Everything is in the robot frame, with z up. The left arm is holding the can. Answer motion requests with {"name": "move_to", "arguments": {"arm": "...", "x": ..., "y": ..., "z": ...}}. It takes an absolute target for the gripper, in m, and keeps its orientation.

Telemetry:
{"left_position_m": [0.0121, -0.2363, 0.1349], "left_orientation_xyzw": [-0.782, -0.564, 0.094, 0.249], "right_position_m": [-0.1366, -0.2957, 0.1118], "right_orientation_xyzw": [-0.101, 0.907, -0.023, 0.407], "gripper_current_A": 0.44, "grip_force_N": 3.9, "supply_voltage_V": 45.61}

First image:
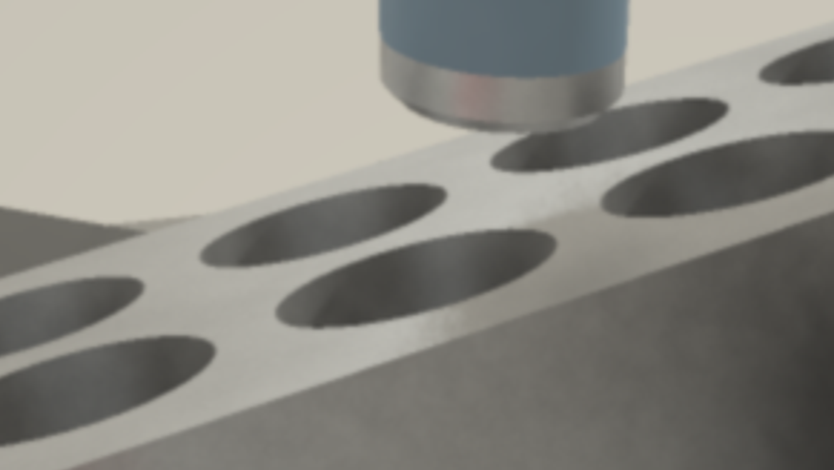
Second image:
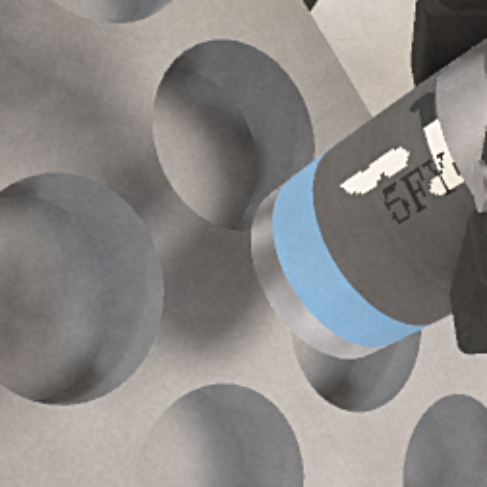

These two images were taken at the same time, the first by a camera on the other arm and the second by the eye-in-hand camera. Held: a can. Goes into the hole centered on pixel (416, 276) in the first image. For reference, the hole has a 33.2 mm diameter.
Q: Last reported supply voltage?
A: 45.61 V
